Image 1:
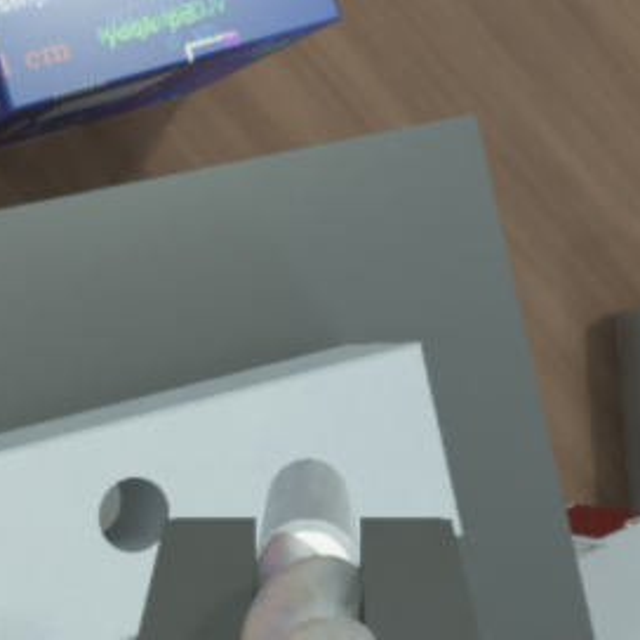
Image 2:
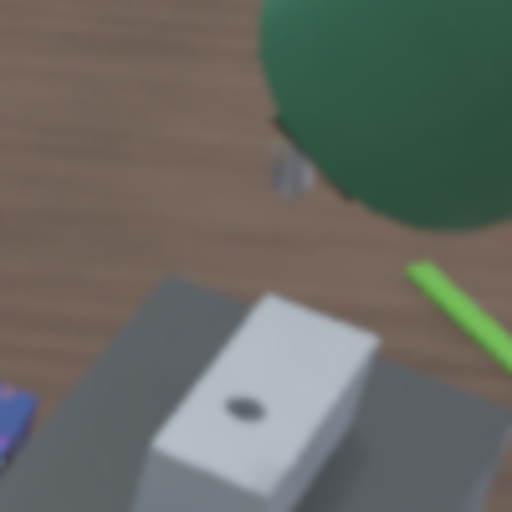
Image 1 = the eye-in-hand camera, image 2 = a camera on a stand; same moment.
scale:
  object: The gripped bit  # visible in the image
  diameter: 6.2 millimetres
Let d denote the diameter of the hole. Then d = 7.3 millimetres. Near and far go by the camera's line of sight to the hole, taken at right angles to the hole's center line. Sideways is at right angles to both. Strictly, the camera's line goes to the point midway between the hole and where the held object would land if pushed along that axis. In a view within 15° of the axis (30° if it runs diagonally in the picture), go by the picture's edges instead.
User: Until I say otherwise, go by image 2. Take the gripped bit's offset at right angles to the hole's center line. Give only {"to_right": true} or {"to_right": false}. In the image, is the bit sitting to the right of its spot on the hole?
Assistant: {"to_right": false}
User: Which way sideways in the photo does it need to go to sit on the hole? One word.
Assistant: right
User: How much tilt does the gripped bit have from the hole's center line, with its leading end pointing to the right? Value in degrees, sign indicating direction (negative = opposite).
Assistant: 6
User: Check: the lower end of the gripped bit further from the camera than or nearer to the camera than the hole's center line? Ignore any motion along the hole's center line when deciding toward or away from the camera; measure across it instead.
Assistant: further
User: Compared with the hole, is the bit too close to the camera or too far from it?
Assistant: Too far
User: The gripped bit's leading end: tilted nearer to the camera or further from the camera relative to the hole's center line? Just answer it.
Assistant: further
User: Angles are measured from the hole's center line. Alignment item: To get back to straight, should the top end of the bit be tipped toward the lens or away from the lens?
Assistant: The top end should be tipped 21° away from the lens.
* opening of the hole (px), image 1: (134, 514)
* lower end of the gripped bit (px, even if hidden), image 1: (308, 499)
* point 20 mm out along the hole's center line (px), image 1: (195, 532)
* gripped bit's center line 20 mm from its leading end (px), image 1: (308, 540)
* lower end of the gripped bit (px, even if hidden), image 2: (290, 183)
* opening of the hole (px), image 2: (245, 409)
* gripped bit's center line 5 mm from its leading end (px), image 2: (292, 165)
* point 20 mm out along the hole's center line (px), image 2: (274, 319)
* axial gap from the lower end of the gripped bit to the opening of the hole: 45.5 mm
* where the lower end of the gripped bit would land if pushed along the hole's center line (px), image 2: (225, 394)
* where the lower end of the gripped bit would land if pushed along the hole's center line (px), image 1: (141, 467)
